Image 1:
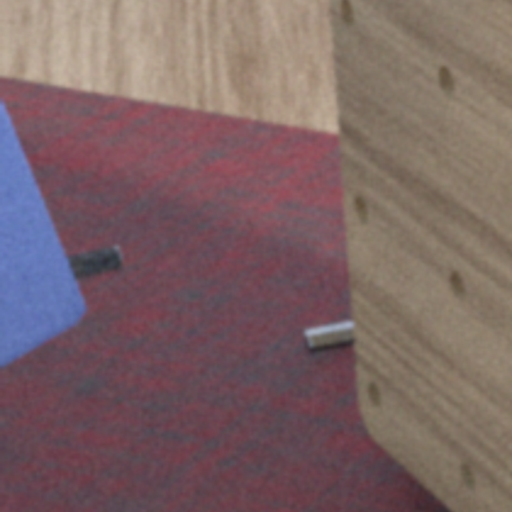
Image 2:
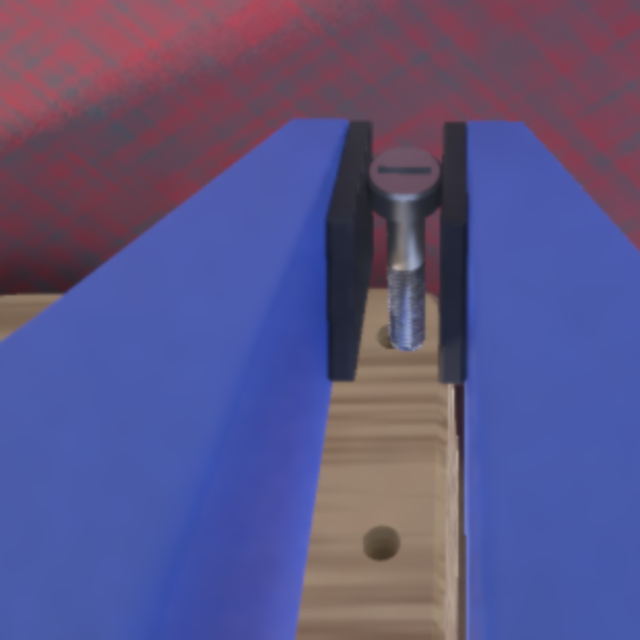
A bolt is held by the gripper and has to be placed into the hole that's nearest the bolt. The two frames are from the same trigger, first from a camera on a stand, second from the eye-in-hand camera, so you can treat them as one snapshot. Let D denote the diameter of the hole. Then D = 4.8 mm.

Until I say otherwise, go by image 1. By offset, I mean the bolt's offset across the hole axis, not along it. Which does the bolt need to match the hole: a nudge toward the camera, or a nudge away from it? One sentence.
It needs a nudge toward the camera.
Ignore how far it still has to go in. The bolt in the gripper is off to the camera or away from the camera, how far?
Away from the camera, 5.9 mm.
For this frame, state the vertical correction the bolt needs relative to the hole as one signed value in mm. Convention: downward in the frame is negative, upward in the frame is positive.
-0.6 mm
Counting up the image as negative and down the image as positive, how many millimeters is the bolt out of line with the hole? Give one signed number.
-0.6 mm
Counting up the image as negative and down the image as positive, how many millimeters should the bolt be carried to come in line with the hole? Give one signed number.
+0.6 mm
